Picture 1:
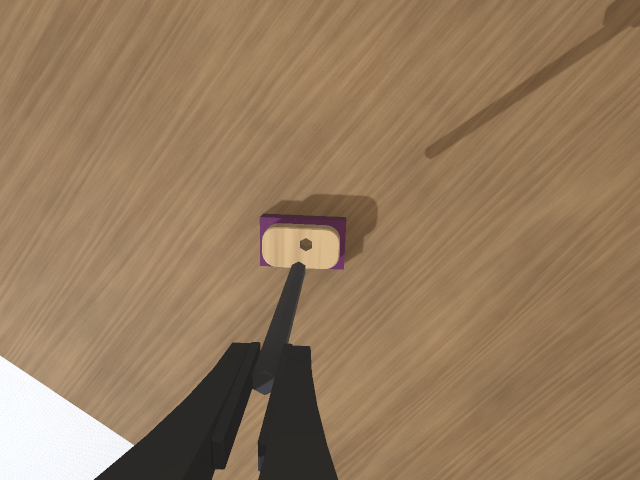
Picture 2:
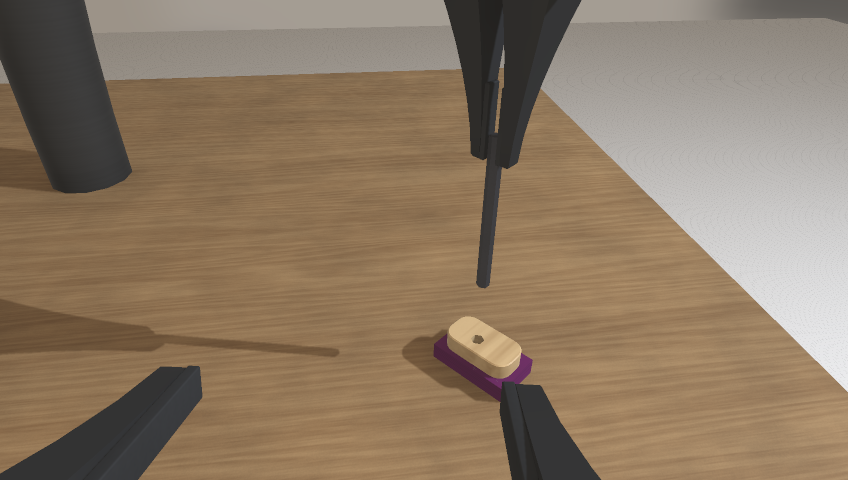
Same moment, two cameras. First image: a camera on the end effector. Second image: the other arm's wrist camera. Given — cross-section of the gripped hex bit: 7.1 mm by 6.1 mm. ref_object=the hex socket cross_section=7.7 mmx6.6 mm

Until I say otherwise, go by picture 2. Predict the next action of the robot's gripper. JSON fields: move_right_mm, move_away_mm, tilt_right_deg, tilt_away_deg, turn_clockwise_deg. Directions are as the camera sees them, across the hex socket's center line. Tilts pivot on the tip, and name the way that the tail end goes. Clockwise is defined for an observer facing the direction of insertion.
{"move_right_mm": 0.0, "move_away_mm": 0.0, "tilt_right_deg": 0, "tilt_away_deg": 0, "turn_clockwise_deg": 0}
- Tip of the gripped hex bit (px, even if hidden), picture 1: (298, 268)
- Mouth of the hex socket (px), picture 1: (305, 244)
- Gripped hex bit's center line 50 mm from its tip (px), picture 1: (283, 319)
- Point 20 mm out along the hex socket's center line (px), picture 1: (302, 255)
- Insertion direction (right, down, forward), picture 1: [0.03, -0.27, 0.96]
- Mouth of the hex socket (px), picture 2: (477, 339)
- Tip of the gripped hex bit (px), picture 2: (482, 284)
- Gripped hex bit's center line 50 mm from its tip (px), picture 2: (490, 202)
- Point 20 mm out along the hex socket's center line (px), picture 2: (480, 313)
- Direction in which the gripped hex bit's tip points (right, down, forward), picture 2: [-0.01, 0.83, 0.56]
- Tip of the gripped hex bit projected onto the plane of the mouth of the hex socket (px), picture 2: (477, 339)
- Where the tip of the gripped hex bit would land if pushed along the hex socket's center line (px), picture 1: (305, 244)
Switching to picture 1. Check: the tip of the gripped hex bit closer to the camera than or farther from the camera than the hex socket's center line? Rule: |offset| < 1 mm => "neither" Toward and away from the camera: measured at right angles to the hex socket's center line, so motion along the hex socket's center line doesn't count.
neither
